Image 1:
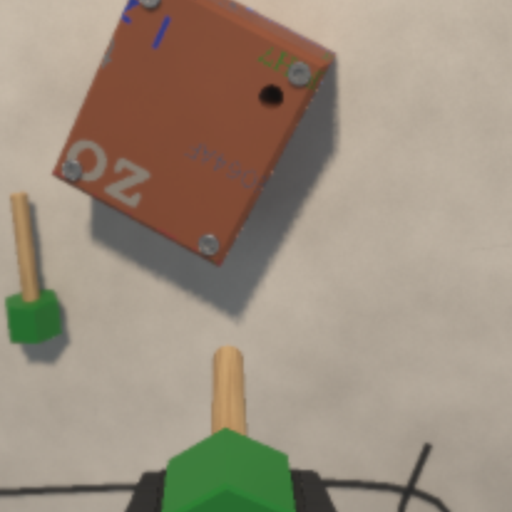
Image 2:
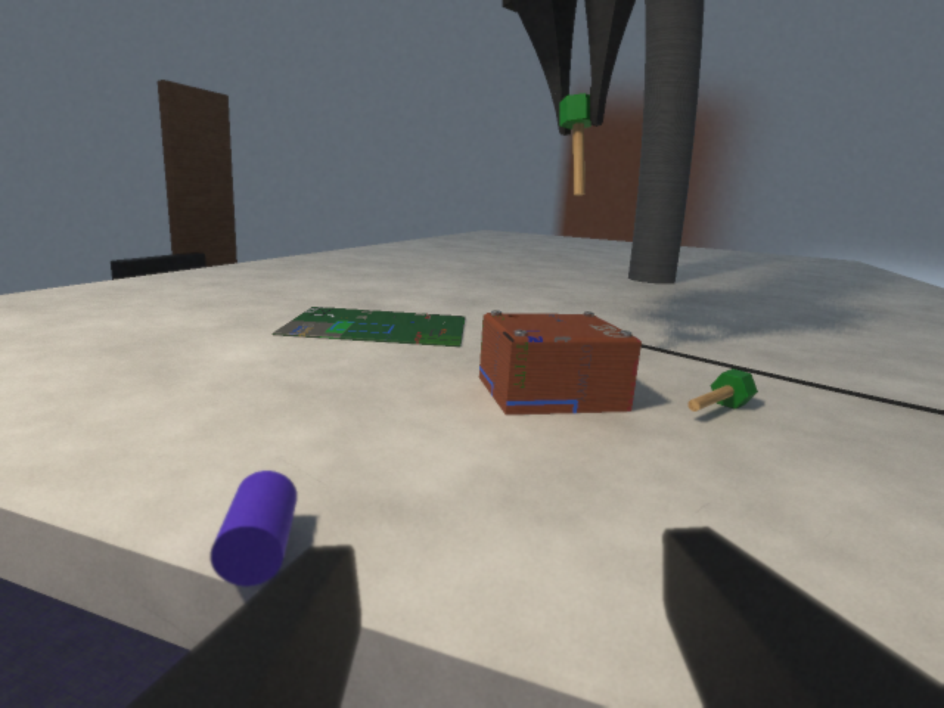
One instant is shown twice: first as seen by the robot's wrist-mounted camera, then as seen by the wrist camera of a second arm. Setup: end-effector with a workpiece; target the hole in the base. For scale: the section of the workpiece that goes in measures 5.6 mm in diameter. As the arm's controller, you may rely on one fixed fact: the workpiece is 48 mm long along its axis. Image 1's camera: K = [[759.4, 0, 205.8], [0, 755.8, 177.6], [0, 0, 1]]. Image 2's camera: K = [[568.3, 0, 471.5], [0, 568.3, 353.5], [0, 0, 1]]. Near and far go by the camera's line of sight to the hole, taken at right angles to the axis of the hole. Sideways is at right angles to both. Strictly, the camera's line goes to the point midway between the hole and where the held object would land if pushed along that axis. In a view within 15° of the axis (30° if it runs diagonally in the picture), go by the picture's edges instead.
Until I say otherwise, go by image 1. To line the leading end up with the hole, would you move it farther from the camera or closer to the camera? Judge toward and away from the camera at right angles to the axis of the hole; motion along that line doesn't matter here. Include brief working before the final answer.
Image 1: leading end at [228, 359], hole at [271, 97]
Image 2: leading end at [579, 194], hole at [513, 316]
Let g be the gap along the axis, d the offset away from image 1's camera, and s the offset to the right in image 1
s ≈ 19.5 mm
In image 1 it looks 39.4 mm out along the axis: 0.18 g + 0.94 d - 0.28 s = 39.4
In image 2 it looks 65.9 mm out along the axis: 0.98 g + 0.06 d + 0.2 s = 65.9
Solving: g = 61.1 mm, d = 36.0 mm
Answer: closer
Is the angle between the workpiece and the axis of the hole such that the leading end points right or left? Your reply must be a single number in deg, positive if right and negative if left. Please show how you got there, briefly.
Leading end at [228, 359]
30 mm back along its center line: [229, 460]
If it were straight, that would be at [190, 452]
The difference has a component of 37.8 px right
At about 6.89 px/mm, that's 37.8 / 6.89 = 5.5 mm
Its back end leans asin(5.5 / 30) = 11° that way, so its leading end points left
Answer: -11
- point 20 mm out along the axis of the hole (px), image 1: [259, 108]
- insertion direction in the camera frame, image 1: [0.21, -0.23, 0.95]
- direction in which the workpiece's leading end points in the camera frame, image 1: [0.02, -0.27, 0.96]
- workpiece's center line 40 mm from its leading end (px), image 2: [578, 115]
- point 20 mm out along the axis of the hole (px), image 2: [517, 276]
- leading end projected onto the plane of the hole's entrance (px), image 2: [567, 309]
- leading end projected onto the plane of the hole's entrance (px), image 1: [271, 252]
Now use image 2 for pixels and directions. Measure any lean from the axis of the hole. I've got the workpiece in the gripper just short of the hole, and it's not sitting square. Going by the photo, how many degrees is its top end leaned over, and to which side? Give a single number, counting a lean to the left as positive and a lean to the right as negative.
7°
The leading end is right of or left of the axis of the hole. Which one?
right
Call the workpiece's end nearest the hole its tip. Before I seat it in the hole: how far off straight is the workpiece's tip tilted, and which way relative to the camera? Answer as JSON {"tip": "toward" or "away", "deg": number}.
{"tip": "toward", "deg": 9}
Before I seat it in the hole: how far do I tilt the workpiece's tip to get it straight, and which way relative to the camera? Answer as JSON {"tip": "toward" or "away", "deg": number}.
{"tip": "away", "deg": 9}
